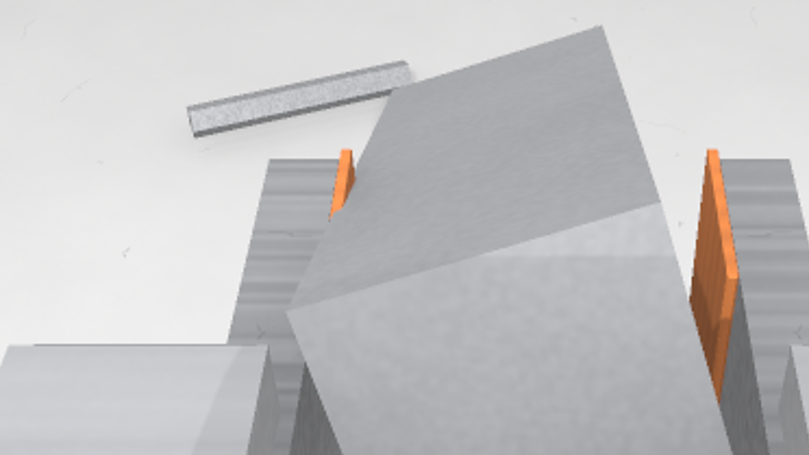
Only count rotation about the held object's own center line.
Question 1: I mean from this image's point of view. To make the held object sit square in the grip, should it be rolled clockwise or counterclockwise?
Clockwise
